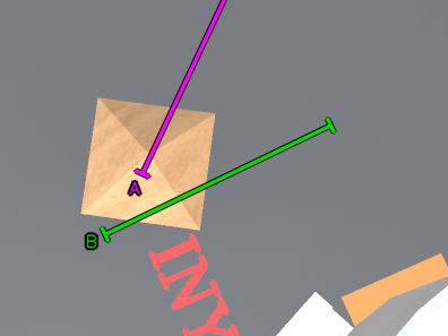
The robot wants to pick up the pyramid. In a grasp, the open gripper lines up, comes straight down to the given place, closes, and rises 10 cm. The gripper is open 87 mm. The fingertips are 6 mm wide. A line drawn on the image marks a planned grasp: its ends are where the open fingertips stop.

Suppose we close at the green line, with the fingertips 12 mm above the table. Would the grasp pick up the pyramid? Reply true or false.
false
